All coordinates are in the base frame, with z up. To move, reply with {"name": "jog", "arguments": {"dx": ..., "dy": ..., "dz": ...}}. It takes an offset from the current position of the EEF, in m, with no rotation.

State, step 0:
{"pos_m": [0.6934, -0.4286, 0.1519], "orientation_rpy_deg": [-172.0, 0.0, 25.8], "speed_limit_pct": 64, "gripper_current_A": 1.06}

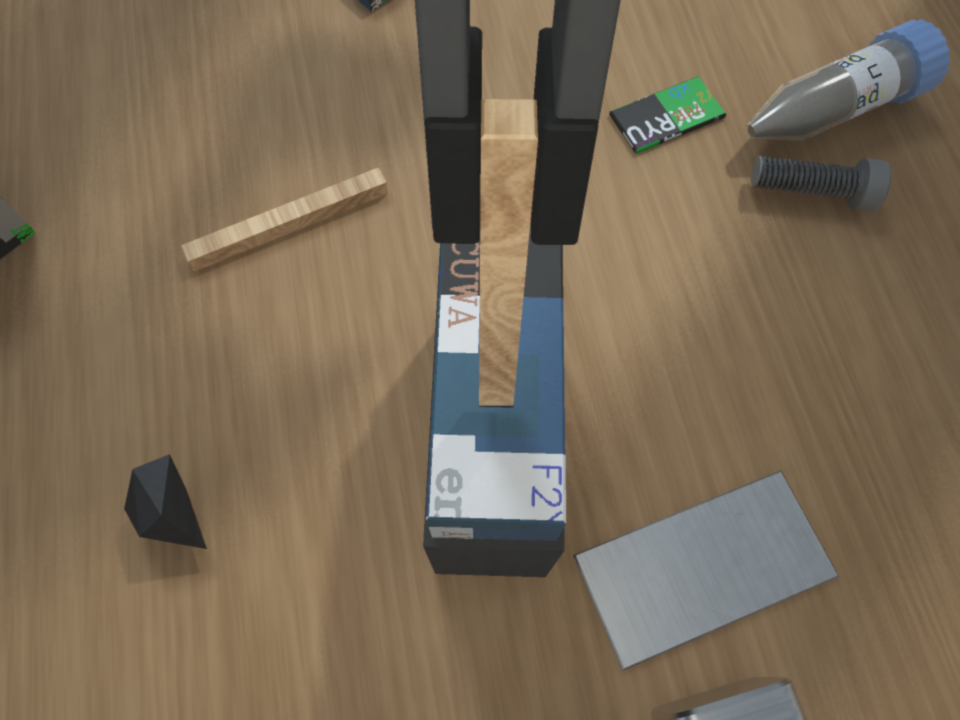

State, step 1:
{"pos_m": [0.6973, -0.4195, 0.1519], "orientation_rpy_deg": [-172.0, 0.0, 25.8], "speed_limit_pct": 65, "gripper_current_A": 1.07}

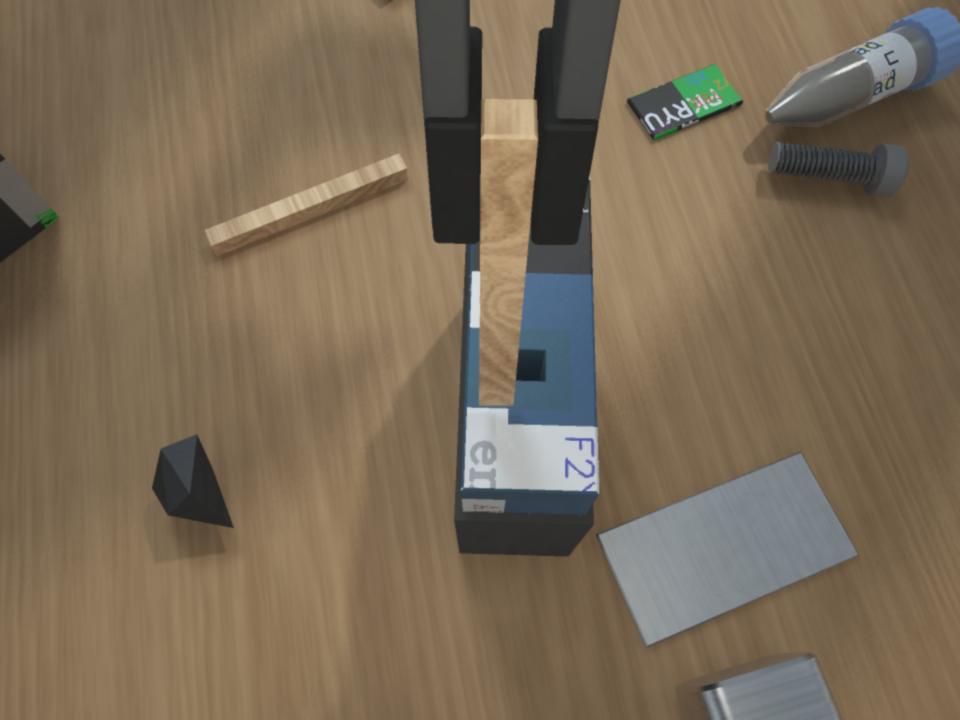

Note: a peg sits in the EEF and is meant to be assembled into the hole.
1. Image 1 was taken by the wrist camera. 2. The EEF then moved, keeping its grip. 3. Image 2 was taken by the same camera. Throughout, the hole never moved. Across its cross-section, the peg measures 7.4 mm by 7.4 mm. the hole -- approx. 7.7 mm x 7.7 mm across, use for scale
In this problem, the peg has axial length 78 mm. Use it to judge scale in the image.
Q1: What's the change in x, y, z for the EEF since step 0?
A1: [0.0039, 0.0091, 0.0000]
